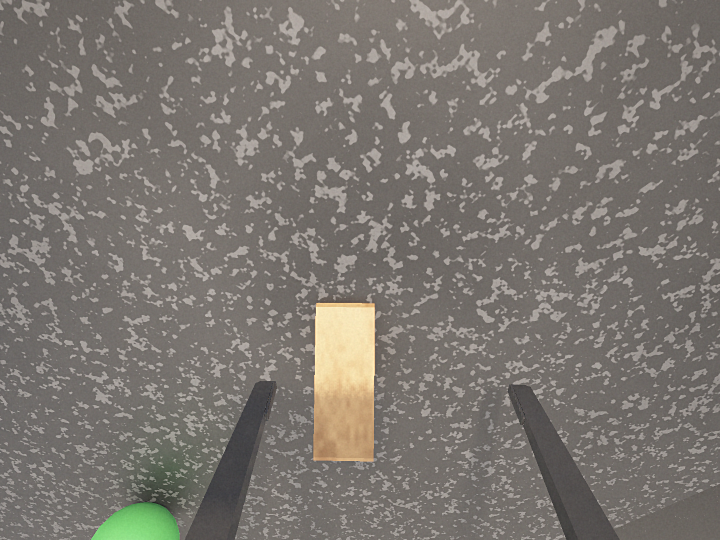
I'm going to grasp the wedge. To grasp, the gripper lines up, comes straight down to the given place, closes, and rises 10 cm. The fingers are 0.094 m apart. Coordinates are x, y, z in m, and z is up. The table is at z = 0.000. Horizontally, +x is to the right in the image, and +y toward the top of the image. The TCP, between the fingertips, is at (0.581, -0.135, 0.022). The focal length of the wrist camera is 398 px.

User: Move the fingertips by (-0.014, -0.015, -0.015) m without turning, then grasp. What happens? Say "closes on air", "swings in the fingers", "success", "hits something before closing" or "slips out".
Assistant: success
